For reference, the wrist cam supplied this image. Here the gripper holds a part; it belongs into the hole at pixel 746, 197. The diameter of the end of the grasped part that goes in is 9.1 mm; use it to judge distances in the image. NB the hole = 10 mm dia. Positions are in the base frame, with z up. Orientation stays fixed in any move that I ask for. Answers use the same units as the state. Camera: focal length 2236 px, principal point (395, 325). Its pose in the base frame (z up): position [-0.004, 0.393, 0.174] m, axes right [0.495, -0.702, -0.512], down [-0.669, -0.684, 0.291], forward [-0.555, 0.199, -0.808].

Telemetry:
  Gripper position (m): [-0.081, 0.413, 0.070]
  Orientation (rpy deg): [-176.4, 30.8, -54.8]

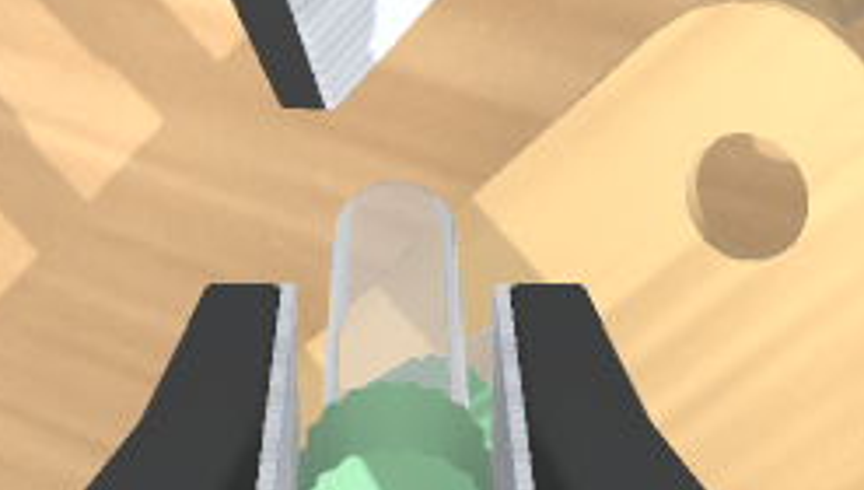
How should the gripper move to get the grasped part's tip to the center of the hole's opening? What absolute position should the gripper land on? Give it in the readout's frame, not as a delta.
[-0.067, 0.397, 0.053]
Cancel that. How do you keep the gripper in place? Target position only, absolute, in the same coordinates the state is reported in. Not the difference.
[-0.081, 0.413, 0.070]
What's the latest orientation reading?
[-176.4, 30.8, -54.8]
